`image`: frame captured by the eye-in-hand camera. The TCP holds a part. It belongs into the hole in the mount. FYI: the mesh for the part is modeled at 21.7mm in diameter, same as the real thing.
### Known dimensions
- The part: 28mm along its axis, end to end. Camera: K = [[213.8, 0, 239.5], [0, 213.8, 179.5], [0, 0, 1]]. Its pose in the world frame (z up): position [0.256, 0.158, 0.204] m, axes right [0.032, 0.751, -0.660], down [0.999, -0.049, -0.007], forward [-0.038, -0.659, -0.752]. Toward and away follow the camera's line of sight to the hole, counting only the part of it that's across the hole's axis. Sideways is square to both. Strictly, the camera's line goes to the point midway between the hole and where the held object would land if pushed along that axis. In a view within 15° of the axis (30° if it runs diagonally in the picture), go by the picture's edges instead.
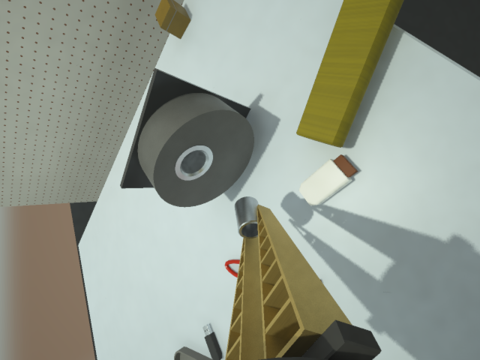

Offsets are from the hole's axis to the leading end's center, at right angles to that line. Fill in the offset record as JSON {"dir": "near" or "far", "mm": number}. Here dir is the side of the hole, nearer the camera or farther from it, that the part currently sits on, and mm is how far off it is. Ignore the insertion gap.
{"dir": "far", "mm": 21.9}
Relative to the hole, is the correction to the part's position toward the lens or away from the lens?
Toward the lens
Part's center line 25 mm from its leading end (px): (251, 227)
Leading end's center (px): (246, 205)
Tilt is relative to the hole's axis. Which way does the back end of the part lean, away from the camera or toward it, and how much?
Toward the camera, 23 degrees.
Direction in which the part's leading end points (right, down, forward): [-0.13, -0.60, 0.79]
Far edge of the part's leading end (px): (250, 213)
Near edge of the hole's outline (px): (187, 156)
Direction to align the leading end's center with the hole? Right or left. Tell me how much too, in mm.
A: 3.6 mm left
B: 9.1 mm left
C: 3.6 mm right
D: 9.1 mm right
B
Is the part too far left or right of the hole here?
right
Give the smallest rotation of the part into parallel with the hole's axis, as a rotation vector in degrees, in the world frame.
[-24, 19, 7]
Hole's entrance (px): (195, 163)
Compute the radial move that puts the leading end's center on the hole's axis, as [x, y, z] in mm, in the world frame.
[-3.3, 2.7, 23.3]
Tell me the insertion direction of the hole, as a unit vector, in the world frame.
[-0.64, -0.77, 0.00]
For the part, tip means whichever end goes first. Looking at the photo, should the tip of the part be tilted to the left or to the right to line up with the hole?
To the left.
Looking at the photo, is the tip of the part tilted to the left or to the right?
To the right.
